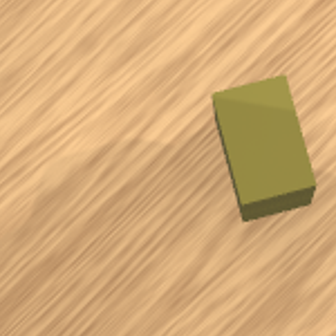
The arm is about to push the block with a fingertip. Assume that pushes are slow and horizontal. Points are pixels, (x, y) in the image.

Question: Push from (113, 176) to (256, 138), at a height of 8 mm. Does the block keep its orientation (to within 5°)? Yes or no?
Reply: No
